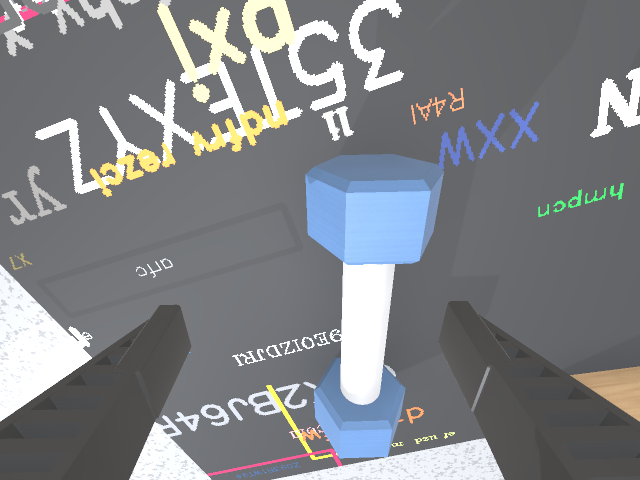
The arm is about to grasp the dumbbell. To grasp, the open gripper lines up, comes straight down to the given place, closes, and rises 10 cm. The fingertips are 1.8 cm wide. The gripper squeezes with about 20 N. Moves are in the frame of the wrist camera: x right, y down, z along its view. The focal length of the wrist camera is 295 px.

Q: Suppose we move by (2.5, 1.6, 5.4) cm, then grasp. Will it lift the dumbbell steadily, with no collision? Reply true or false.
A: true

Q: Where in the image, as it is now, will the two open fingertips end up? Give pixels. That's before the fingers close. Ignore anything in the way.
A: (277, 326) and (446, 323)

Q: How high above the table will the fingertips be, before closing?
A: 2.1 cm
